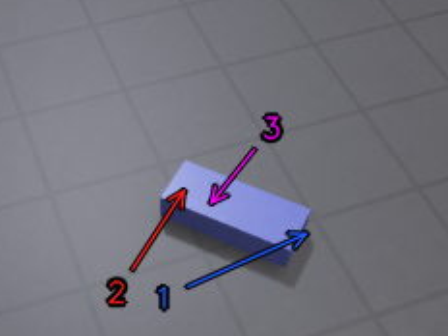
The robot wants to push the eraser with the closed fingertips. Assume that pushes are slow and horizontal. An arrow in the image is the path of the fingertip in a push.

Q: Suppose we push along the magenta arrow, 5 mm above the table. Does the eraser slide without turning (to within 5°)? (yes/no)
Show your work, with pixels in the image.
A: The push goes from (254, 149) to (211, 202).
In the image, it goes mostly down.
The center of mass is at (234, 212).
The push's line passes left of the center of mass.
Pushing down, left of the center of mass, turns it counterclockwise.
Answer: no
